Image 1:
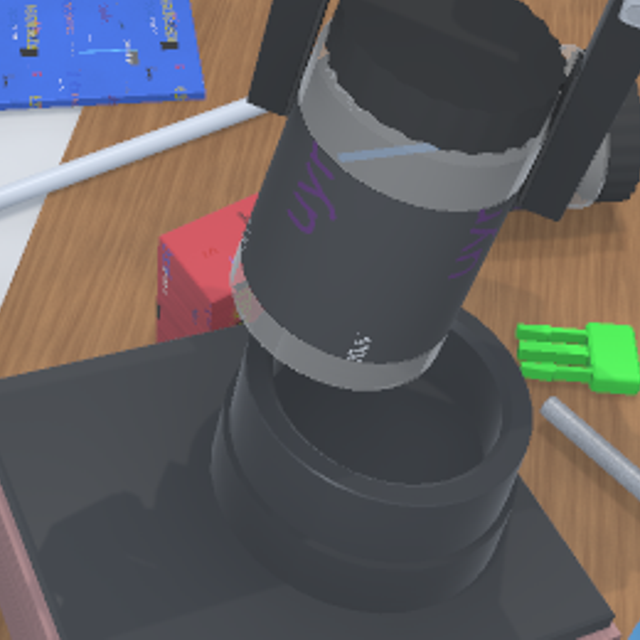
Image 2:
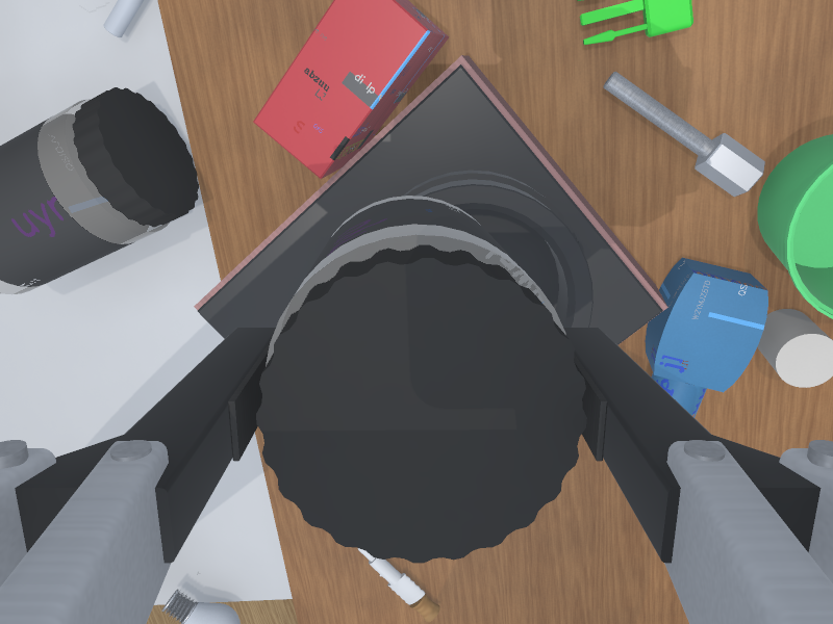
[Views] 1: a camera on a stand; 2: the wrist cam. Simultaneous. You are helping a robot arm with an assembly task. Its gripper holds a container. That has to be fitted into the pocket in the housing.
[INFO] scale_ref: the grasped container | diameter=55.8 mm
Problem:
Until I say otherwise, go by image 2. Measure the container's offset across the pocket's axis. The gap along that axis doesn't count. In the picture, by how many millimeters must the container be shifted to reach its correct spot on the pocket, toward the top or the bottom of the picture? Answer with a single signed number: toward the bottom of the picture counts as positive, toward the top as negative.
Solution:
+7 mm
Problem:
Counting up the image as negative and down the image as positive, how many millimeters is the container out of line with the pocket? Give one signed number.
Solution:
-7 mm
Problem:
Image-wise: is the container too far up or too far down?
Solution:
Too far up
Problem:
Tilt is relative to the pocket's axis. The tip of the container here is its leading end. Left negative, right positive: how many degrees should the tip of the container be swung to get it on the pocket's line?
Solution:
5°
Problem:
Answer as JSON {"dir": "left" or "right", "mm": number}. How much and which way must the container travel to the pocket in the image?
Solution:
{"dir": "right", "mm": 19}
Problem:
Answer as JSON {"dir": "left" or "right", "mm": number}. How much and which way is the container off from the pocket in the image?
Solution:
{"dir": "left", "mm": 19}
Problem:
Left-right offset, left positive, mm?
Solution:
19 mm
